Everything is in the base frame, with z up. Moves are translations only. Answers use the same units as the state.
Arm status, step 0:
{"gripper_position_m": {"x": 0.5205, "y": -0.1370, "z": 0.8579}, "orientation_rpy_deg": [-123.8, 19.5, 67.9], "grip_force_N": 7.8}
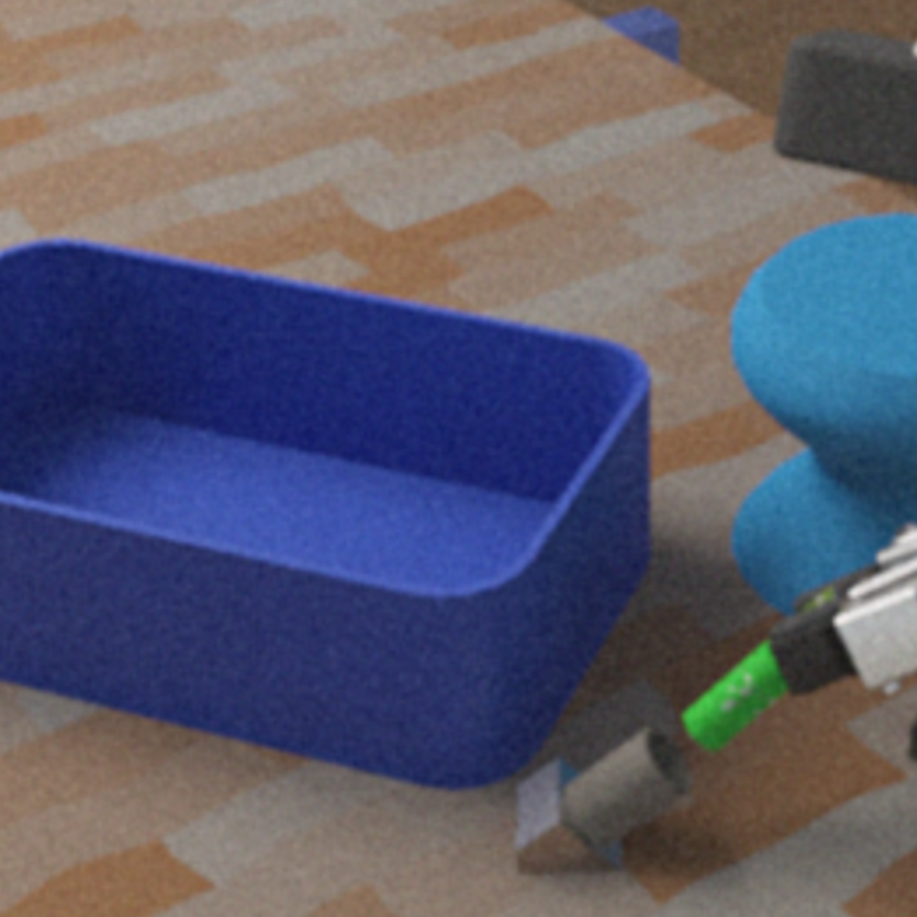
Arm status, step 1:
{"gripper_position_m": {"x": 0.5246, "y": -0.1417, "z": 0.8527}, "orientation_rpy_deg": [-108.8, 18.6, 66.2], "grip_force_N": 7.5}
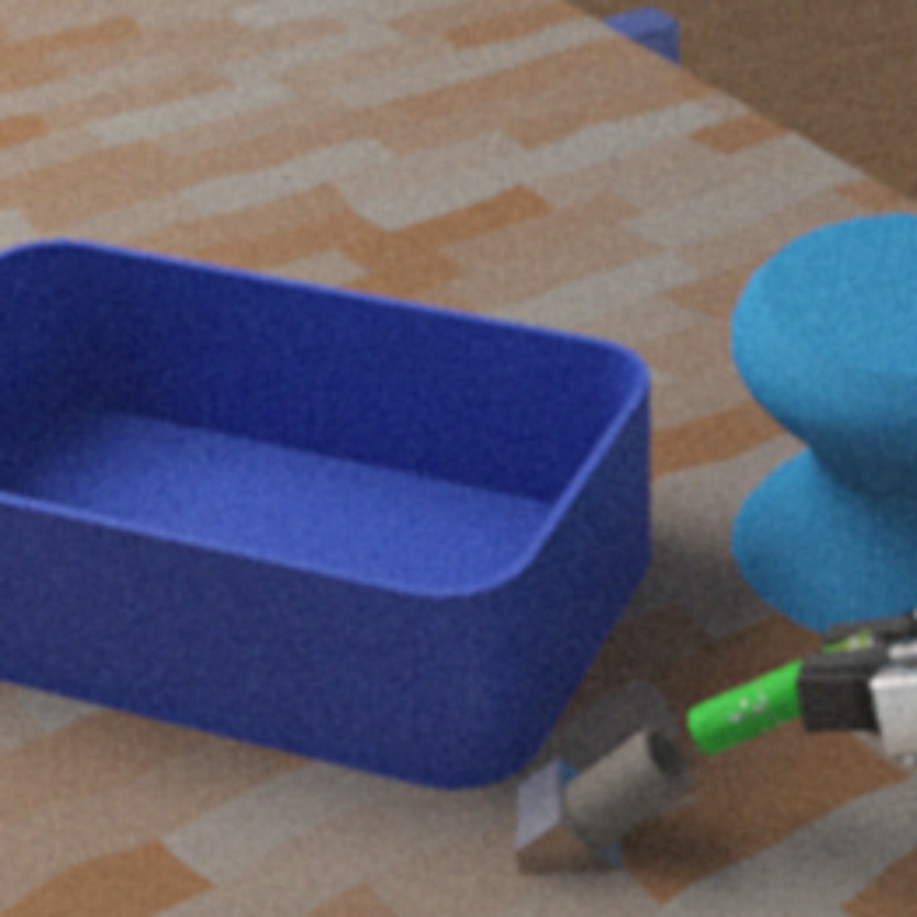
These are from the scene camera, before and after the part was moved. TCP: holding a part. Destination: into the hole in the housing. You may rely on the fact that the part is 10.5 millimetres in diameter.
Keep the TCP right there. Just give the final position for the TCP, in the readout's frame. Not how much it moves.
{"x": 0.5246, "y": -0.1417, "z": 0.8527}
